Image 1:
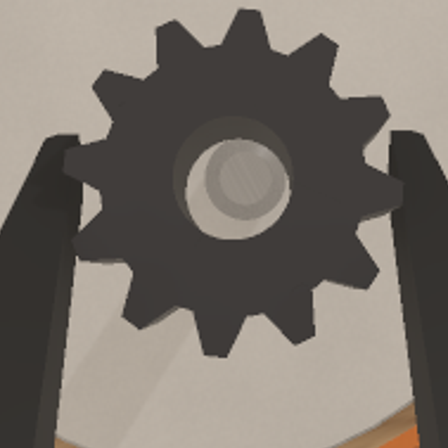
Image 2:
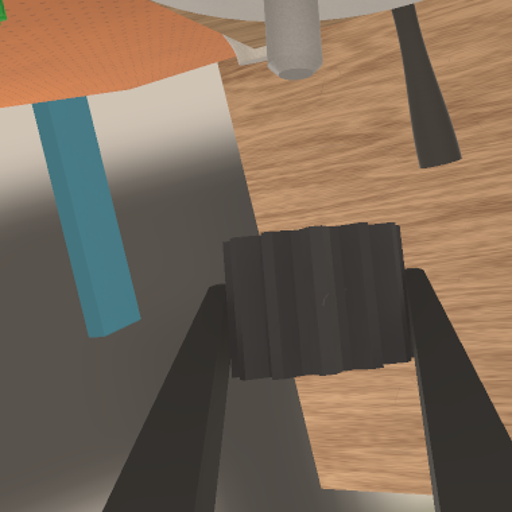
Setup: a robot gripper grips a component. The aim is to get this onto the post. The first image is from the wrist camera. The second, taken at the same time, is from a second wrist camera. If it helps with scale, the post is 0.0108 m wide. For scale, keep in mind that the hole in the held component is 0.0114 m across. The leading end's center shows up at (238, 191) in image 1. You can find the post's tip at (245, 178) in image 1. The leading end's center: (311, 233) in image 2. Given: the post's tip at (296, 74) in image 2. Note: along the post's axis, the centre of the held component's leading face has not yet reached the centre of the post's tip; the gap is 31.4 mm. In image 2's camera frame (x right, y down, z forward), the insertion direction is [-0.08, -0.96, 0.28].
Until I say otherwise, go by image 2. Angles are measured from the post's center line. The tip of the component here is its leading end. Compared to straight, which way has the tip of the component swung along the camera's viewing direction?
Toward the camera

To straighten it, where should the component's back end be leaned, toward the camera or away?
It should be leaned toward the camera.

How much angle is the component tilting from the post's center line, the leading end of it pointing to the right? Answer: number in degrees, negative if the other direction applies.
-1.3

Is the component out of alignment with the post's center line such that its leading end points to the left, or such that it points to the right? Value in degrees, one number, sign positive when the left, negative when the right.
1.3

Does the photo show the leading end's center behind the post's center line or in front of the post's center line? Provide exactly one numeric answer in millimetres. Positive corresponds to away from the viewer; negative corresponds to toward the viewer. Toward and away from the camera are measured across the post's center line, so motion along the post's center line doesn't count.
-2
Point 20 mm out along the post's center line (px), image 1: (246, 177)
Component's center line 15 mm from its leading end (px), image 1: (235, 182)
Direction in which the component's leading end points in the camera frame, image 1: [0.00, 0.29, 0.96]
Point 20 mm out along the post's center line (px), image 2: (303, 174)
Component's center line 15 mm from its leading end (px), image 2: (319, 318)
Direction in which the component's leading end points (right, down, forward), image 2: [-0.10, -0.97, 0.22]
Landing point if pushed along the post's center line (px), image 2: (300, 71)
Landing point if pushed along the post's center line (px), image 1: (238, 190)

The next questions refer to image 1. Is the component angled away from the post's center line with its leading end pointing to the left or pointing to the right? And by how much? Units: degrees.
1.1 degrees right
